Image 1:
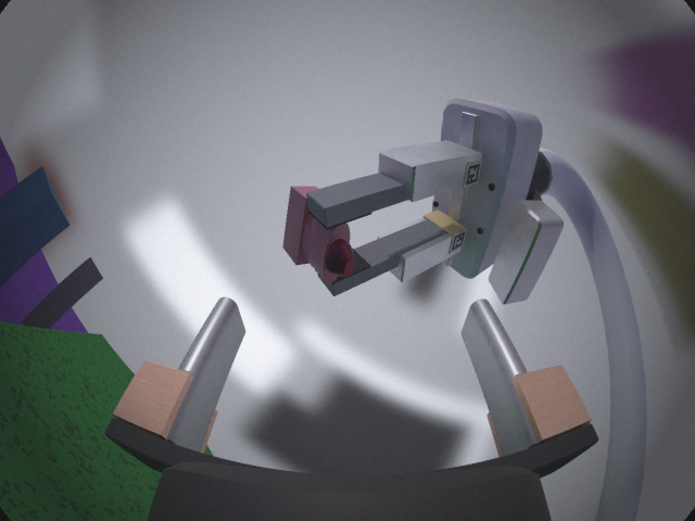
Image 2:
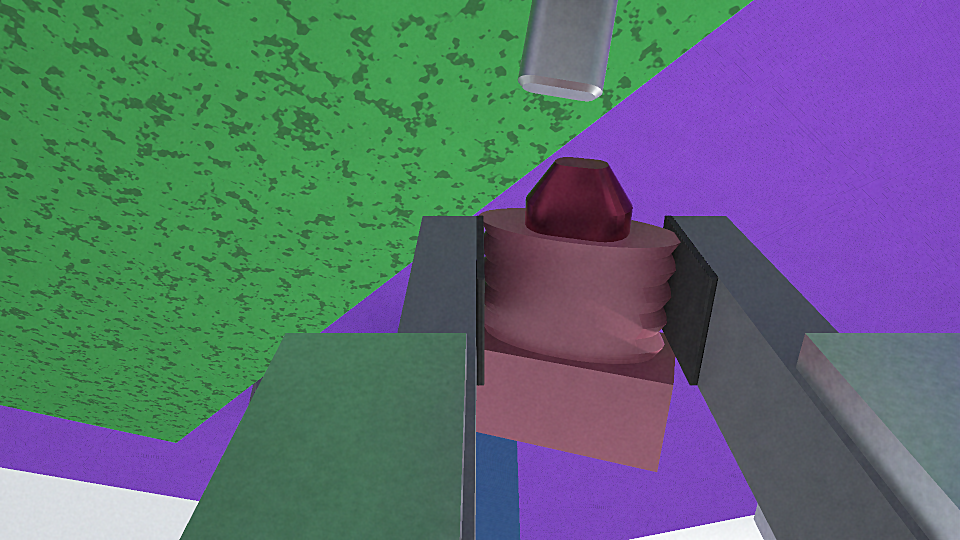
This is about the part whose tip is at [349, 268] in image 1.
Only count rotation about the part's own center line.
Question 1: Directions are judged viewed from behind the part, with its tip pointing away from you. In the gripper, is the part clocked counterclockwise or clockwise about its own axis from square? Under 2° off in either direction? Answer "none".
counterclockwise
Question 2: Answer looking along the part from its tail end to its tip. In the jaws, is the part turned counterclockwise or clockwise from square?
counterclockwise
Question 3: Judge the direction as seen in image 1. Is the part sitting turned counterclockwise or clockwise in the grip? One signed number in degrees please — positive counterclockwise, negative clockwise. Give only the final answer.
-18
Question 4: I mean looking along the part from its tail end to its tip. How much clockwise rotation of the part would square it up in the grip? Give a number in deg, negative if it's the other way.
+18
